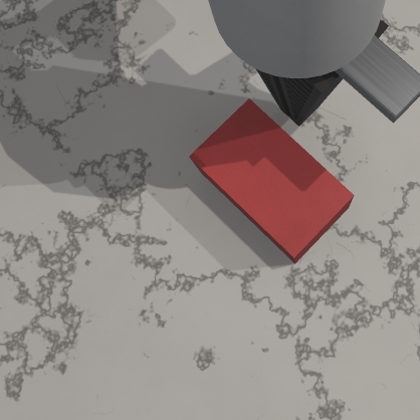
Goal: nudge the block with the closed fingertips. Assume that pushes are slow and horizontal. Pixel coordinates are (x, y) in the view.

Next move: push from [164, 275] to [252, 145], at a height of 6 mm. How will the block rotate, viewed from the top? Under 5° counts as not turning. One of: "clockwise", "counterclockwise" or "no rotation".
clockwise
